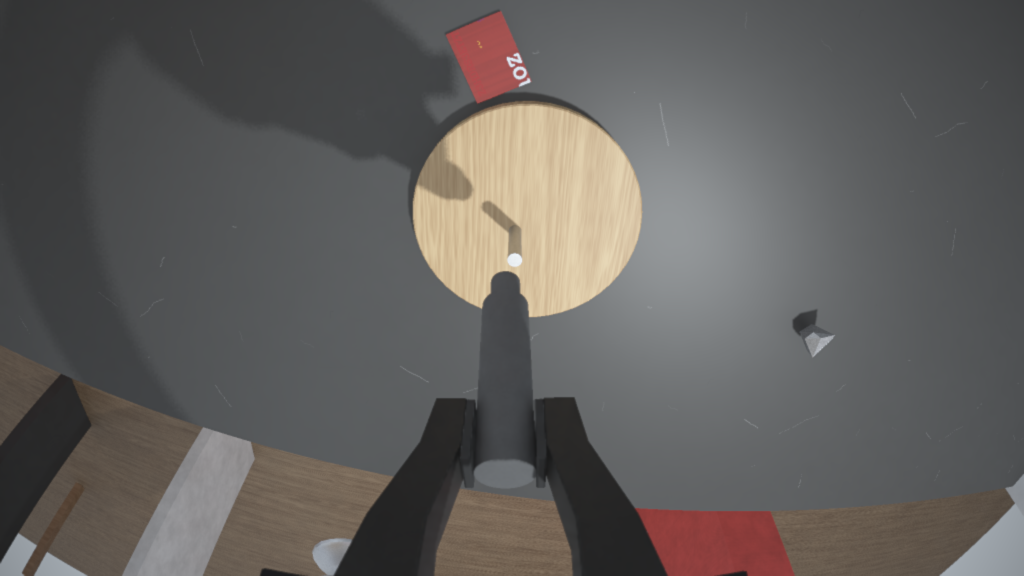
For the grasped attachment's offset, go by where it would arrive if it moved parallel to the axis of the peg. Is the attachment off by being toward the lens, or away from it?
Toward the lens, 1 mm.
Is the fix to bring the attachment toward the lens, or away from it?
Away from the lens, 1 mm.
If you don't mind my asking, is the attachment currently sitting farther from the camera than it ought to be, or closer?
closer
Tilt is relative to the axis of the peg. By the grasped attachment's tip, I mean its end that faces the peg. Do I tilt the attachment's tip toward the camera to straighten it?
No.
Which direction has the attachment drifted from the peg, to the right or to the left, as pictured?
It has drifted to the left.
